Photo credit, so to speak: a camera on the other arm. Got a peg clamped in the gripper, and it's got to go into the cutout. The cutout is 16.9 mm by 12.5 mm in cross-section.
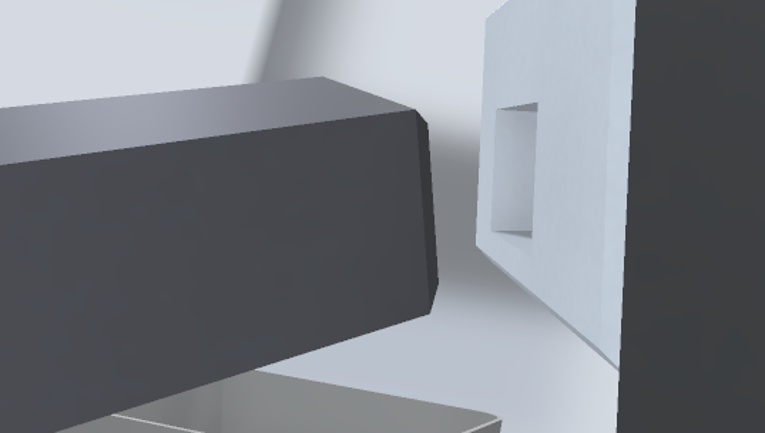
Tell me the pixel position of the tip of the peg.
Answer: (387, 178)
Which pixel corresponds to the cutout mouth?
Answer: (511, 174)
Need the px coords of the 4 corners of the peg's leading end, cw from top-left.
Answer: (345, 92), (428, 123), (438, 283), (357, 219)
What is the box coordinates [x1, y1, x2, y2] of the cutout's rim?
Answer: [490, 102, 537, 257]
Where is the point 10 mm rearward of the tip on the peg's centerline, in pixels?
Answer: (221, 210)
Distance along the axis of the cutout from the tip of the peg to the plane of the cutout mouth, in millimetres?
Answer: 11.7 mm
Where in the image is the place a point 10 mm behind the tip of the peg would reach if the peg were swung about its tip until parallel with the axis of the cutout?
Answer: (220, 174)
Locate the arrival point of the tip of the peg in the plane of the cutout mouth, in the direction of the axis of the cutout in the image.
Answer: (557, 182)
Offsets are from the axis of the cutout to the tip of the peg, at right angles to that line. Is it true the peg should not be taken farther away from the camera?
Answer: No
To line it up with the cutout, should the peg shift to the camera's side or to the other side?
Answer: the other side
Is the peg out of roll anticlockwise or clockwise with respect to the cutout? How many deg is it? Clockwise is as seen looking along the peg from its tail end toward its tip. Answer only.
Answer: 11° clockwise
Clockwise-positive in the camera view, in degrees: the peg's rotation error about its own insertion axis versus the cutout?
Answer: 11°
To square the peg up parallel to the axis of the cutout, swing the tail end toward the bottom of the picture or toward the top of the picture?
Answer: Up
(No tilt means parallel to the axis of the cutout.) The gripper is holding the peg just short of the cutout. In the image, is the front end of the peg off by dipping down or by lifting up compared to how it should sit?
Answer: up
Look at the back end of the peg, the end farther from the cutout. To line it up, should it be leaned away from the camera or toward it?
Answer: Away
